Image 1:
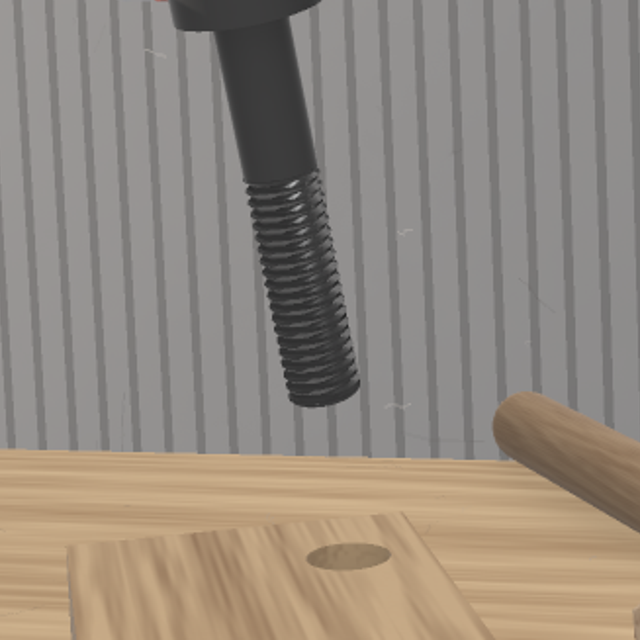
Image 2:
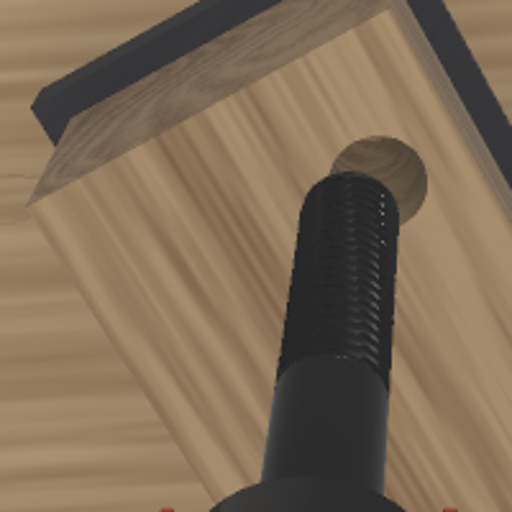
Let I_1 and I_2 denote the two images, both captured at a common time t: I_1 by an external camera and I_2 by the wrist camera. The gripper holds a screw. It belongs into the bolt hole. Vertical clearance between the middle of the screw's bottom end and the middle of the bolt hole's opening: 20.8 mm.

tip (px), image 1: [325, 392]
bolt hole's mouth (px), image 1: [348, 556]
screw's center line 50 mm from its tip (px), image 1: [251, 27]
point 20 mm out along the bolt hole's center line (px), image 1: [342, 405]
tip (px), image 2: [350, 212]
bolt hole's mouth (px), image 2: [378, 183]
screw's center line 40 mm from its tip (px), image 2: [323, 471]
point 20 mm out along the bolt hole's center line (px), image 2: [385, 243]
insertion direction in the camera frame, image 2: [0.00, -0.28, 0.96]
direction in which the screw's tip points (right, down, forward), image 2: [0.07, -0.48, 0.88]
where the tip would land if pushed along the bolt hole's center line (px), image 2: [346, 153]
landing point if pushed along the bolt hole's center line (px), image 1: [331, 546]

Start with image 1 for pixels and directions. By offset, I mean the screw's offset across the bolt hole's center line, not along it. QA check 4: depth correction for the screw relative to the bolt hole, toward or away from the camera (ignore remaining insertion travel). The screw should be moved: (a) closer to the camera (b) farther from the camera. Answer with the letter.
a

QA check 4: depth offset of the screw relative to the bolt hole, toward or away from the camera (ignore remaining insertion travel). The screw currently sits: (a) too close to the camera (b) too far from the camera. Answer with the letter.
b

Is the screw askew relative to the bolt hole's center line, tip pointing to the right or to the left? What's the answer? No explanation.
right

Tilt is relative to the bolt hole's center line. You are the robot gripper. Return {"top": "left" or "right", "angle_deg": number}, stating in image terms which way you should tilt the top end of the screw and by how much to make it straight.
{"top": "right", "angle_deg": 8}

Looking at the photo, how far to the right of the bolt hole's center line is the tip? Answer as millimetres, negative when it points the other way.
-2.1

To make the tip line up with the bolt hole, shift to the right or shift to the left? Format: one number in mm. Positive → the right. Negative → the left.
2.1

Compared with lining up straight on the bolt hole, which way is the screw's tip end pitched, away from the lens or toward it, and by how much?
Away from the lens, 10°

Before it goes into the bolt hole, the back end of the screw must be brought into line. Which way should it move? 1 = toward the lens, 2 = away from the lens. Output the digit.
2

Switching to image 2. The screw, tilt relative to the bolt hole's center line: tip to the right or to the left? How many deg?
right, 5°

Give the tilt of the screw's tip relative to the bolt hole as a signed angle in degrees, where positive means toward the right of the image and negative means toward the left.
+5°
